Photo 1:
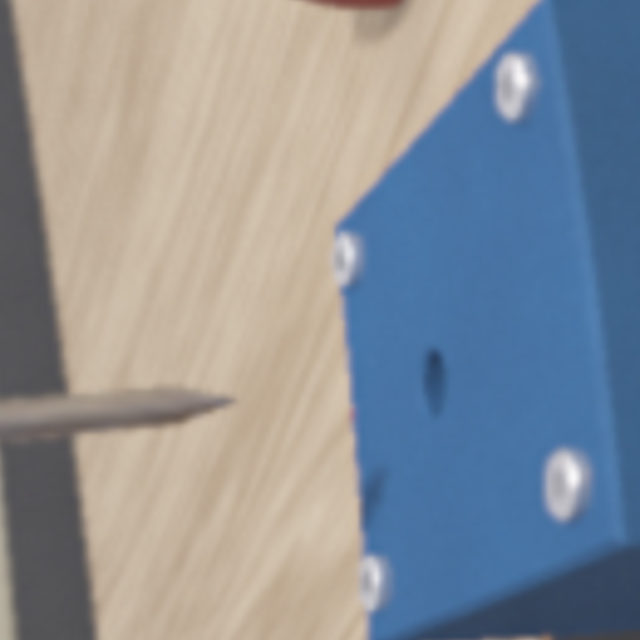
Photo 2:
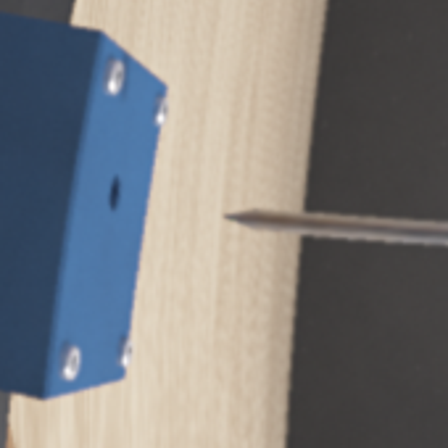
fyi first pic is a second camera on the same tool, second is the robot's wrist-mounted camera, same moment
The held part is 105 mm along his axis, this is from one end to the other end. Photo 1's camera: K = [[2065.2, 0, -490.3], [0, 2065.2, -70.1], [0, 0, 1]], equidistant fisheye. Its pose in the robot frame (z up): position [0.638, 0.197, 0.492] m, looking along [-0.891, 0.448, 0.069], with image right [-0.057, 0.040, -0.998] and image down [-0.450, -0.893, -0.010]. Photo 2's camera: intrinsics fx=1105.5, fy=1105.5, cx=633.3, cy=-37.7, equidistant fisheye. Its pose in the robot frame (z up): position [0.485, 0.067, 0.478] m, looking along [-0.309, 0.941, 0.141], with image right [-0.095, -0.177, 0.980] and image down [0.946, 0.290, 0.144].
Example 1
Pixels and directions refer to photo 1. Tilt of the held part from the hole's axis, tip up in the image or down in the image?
up

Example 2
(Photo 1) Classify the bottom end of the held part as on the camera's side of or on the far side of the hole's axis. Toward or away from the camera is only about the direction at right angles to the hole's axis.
camera's side

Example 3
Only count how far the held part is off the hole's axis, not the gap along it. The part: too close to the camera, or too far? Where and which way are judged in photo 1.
Too close

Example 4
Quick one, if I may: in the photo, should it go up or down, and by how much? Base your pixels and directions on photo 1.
Up, 0.7 mm
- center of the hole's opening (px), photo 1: [431, 384]
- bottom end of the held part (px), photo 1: [234, 399]
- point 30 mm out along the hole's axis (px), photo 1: [83, 394]
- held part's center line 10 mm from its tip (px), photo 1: [113, 411]
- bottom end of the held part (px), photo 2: [222, 216]
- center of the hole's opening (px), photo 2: [116, 191]
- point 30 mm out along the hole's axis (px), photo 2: [303, 224]
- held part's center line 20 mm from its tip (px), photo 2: [352, 227]
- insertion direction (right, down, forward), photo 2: [-0.98, -0.14, -0.14]
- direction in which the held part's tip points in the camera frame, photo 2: [-0.99, -0.06, -0.11]
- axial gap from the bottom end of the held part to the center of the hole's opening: 17.6 mm
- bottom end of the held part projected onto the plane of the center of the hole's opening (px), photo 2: [113, 196]
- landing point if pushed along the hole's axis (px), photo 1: [436, 392]

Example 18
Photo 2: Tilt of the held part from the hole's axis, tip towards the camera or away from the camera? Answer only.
away

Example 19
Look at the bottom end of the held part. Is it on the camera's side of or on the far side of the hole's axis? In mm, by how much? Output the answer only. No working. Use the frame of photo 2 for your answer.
0.9 mm to the camera's side

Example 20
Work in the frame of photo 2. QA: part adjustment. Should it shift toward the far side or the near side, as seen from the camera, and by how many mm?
Far side, 0.9 mm
